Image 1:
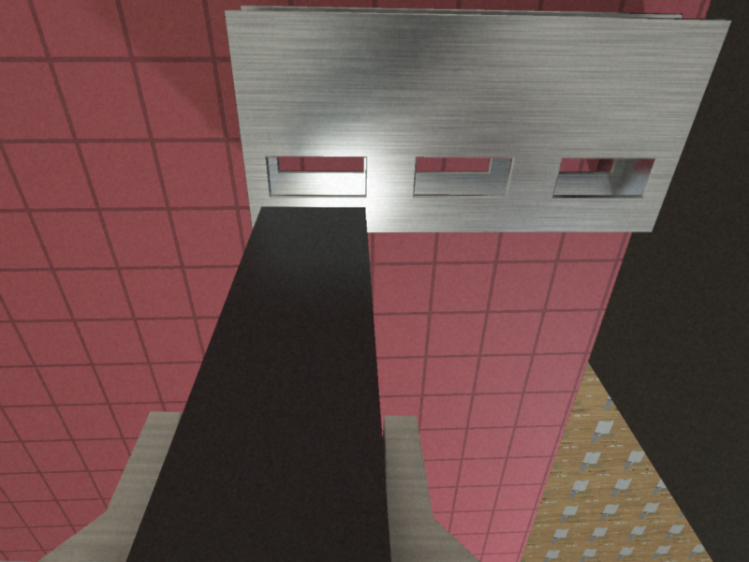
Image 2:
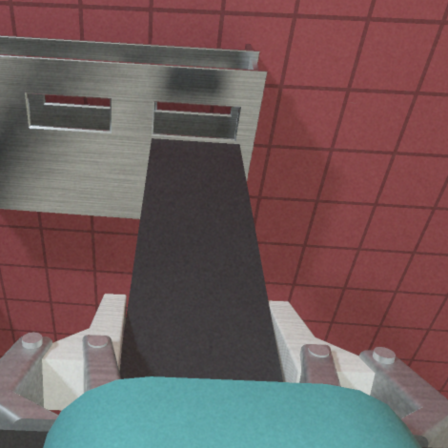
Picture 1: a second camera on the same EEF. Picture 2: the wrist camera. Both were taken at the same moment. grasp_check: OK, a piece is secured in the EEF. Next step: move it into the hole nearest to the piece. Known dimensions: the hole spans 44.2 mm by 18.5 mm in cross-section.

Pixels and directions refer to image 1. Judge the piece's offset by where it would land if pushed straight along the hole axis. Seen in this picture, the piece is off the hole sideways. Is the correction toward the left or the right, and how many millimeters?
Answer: Toward the left, 1.4 mm

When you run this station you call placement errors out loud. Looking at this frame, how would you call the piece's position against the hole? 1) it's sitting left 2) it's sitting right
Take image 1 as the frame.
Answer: 2

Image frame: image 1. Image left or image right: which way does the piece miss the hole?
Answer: Image right

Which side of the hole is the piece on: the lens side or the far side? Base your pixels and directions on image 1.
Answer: the far side
